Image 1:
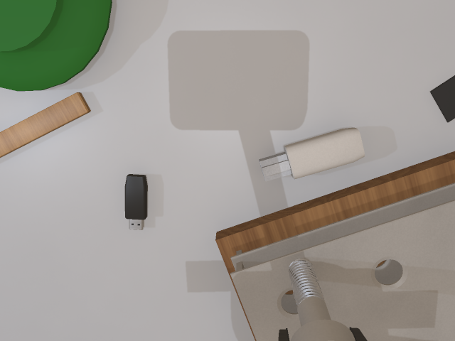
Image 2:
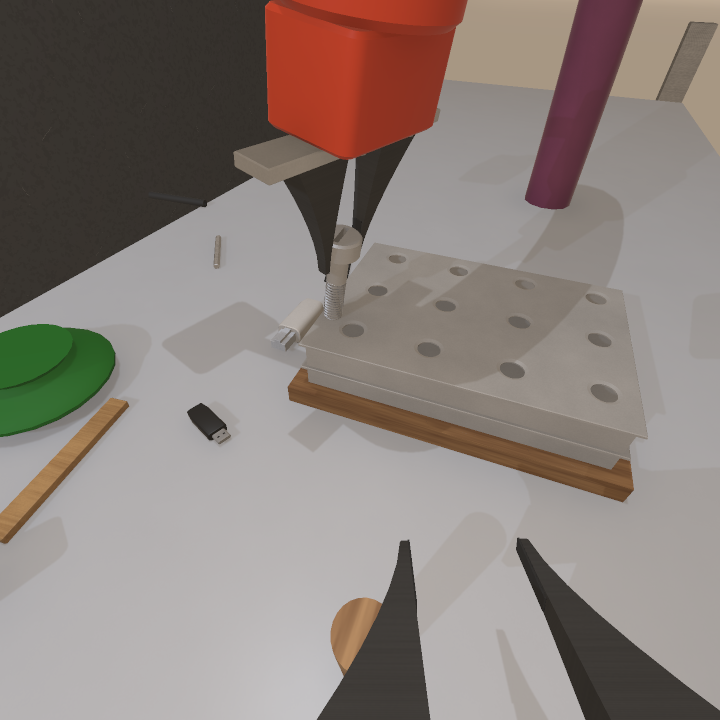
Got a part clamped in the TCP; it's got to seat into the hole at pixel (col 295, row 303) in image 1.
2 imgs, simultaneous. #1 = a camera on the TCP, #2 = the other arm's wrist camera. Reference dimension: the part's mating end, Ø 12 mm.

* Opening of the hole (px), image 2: (353, 329)
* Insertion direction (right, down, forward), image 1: [0.02, -0.21, 0.98]
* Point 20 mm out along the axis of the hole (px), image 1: (302, 329)
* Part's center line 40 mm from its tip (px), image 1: (318, 333)

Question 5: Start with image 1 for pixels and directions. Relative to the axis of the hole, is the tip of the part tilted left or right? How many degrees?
Right, 3°

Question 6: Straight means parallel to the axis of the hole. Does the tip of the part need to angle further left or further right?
Further left
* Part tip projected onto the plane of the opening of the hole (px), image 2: (332, 315)

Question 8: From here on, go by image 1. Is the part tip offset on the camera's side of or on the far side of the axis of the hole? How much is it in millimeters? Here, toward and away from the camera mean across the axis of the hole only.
Camera's side, 16.9 mm

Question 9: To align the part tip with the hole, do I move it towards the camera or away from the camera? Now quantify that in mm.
Away, 16.9 mm
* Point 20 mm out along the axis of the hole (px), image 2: (353, 301)
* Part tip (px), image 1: (300, 268)

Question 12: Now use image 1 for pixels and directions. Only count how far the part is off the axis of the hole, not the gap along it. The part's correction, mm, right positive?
-7.7 mm

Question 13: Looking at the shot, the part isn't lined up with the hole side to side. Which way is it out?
Right
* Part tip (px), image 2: (332, 314)
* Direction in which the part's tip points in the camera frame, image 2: [-0.13, 0.66, 0.74]
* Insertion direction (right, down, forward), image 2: [-0.02, 0.74, 0.68]
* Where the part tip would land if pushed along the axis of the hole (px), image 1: (300, 267)

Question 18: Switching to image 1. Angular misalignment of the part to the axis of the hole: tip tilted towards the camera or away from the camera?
Towards

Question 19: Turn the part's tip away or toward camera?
away

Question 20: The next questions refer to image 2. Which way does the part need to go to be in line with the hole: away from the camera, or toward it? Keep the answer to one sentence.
It needs to go toward the camera.

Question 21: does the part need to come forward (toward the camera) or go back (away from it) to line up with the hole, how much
forward, 13.8 mm

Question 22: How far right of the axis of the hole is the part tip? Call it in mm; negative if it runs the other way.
-12.5

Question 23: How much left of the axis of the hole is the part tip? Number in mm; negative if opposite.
12.5
